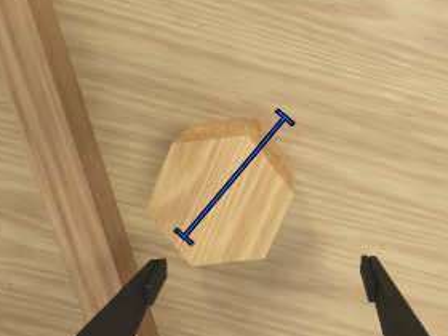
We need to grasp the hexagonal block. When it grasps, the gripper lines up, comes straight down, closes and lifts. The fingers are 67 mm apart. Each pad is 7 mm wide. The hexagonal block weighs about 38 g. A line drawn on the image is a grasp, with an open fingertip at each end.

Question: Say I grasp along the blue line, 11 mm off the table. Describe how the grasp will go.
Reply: It's held firmly, and lifts cleanly.
